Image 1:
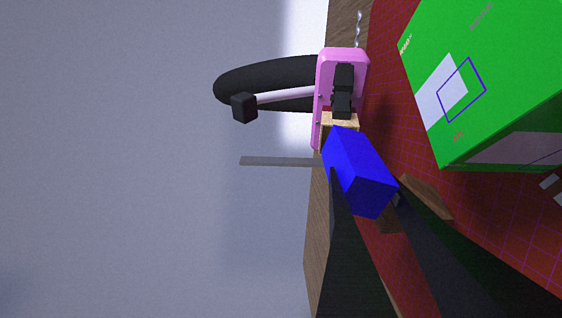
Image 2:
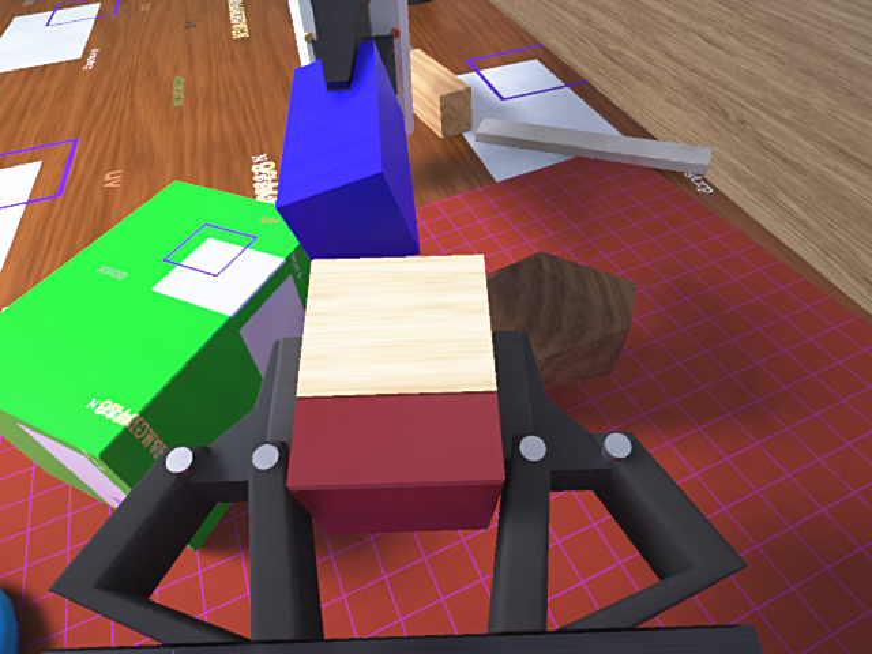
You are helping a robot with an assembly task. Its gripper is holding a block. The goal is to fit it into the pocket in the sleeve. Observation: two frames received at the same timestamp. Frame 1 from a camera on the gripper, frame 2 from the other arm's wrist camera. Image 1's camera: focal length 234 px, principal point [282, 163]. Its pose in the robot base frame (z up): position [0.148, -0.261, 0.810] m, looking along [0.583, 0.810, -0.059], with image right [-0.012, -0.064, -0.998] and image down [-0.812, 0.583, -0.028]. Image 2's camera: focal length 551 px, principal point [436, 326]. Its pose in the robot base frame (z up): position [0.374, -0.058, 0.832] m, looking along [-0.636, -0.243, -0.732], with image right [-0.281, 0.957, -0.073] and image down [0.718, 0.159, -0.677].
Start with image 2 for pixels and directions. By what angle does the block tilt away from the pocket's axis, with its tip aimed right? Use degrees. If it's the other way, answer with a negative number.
+3

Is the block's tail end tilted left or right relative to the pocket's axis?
left

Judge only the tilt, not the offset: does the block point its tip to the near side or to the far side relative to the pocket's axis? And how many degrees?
near side, 9 deg

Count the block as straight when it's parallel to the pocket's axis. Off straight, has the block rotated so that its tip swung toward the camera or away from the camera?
Toward the camera

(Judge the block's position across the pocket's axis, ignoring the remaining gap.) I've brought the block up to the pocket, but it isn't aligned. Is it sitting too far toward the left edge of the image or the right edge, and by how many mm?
The left edge, 13 mm

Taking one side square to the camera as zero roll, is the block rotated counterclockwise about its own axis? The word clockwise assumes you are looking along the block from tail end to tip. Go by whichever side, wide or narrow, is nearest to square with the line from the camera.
no

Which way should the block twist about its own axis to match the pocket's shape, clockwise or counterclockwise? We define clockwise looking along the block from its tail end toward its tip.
counterclockwise

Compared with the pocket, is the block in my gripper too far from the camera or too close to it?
It's too far from the camera.

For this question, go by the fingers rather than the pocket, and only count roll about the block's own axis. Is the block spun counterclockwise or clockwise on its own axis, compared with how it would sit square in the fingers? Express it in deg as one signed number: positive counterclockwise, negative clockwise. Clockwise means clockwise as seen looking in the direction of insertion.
-17

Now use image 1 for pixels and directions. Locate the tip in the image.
[341, 143]

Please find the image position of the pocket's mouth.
[337, 141]

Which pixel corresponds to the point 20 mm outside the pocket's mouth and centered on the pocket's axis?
[338, 153]

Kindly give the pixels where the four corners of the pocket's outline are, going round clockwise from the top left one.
[322, 125], [357, 128], [351, 156], [319, 153]

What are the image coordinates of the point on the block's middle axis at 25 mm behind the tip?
[348, 158]

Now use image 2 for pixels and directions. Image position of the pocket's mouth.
[402, 305]

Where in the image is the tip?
[351, 232]

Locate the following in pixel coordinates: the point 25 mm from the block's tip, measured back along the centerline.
[351, 174]

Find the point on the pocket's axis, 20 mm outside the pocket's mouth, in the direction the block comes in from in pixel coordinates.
[403, 237]

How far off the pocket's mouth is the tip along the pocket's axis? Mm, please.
23 mm

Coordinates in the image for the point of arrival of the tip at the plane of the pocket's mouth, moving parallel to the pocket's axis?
[346, 309]

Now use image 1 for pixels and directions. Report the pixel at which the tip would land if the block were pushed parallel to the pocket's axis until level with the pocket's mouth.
[340, 129]

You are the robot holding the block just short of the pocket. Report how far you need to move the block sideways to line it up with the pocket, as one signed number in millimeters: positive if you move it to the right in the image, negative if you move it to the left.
-4 mm

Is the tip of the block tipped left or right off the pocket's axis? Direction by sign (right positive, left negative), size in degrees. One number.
-9

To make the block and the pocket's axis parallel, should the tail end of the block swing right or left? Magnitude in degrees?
left, 9 deg

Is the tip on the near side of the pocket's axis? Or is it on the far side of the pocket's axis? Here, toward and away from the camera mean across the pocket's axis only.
near side

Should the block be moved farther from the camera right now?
Yes

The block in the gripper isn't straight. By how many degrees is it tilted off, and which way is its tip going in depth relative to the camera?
2°, tip away from the camera
